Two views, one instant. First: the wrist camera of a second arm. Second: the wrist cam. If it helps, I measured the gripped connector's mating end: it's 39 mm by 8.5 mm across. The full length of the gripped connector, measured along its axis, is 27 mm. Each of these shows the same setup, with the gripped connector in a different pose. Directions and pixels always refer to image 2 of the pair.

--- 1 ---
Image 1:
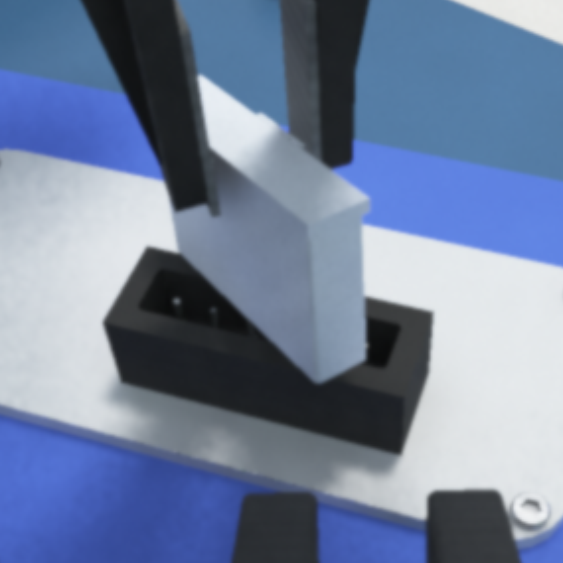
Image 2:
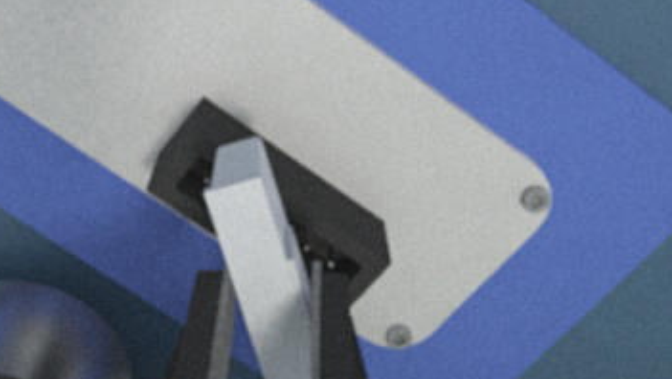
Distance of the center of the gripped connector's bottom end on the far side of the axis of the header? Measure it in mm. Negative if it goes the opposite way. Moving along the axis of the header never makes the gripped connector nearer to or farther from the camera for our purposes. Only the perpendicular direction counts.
0
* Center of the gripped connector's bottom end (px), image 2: (268, 237)
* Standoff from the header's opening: 4 mm

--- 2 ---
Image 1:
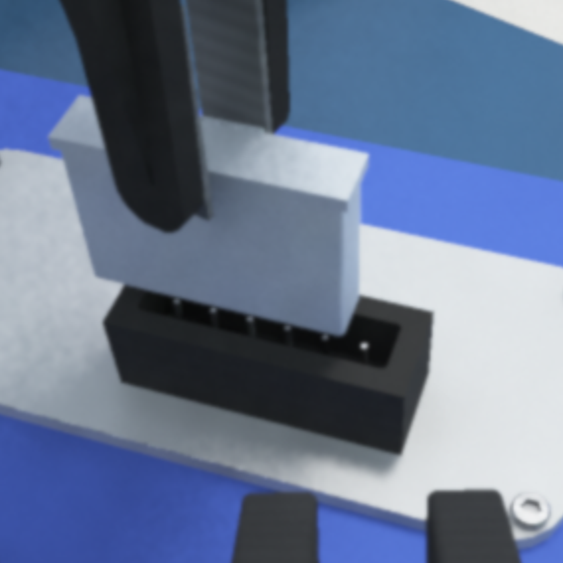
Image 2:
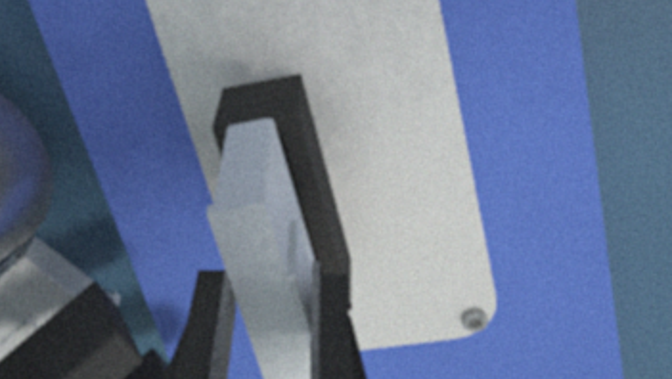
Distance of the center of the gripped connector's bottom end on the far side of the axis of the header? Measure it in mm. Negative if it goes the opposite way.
-6
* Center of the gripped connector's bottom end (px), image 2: (276, 209)
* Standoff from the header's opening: 4 mm
